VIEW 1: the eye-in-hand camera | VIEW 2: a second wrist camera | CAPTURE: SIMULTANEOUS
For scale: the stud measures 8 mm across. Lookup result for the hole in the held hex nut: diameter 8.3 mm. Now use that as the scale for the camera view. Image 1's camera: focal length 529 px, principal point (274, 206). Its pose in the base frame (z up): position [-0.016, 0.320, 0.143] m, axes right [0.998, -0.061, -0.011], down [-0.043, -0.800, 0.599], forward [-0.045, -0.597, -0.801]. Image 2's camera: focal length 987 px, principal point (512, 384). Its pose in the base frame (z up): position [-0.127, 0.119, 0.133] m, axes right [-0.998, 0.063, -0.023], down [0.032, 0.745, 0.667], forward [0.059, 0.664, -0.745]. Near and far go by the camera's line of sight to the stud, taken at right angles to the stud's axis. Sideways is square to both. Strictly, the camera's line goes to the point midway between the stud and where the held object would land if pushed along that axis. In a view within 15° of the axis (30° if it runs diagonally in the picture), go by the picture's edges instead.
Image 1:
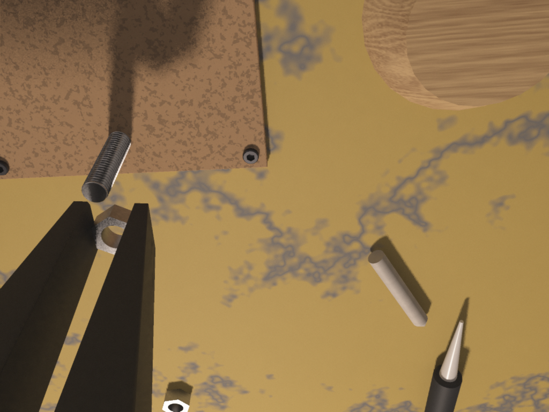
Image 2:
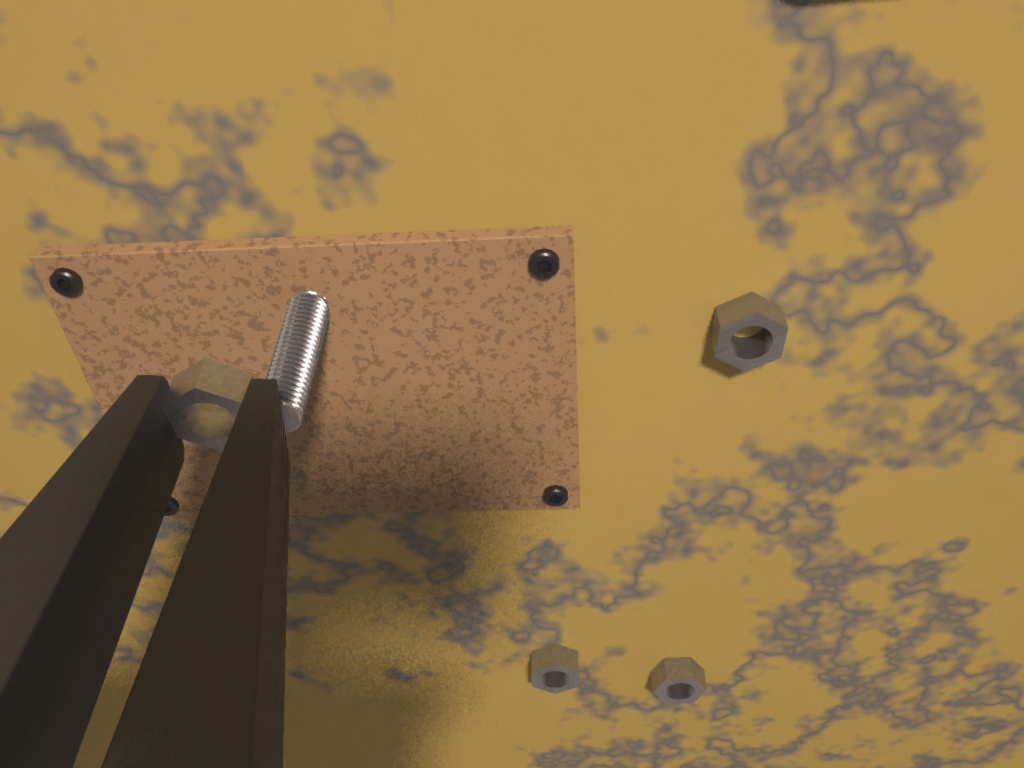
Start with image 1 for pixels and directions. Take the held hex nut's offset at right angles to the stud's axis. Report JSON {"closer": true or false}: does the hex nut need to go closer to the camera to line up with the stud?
{"closer": true}
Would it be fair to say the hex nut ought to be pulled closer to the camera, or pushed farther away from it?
pulled
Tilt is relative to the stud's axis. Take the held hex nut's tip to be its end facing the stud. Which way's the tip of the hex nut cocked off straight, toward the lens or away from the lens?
Away
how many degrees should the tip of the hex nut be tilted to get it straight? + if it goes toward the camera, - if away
+4°
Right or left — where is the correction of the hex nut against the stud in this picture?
Left
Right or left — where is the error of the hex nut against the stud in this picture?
Right
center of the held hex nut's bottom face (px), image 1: (120, 224)
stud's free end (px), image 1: (94, 192)
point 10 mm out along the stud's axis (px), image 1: (84, 213)
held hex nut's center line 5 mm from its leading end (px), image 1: (116, 233)
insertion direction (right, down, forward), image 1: [0.01, -0.60, 0.80]
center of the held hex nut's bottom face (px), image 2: (220, 389)
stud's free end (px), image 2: (277, 418)
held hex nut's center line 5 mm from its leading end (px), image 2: (212, 412)
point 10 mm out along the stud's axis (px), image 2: (265, 461)
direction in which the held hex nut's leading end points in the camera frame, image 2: [0.03, -0.72, 0.70]
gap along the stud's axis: 3 mm
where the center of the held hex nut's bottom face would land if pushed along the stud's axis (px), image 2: (225, 376)
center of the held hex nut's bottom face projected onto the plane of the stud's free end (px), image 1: (123, 217)
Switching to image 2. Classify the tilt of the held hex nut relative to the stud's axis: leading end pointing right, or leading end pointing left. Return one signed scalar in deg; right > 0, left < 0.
-1
